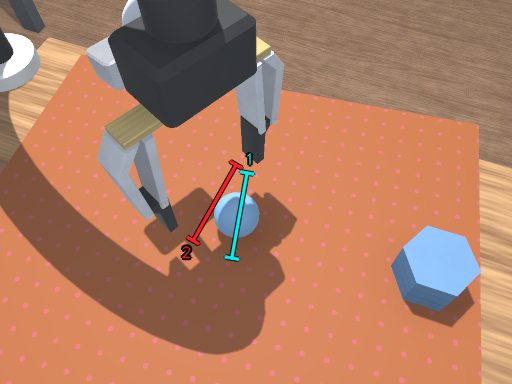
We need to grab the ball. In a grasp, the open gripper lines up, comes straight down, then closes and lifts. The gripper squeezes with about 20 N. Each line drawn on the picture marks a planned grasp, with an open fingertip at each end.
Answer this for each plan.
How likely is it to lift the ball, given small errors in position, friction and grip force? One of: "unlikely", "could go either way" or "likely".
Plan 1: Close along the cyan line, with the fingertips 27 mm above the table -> likely
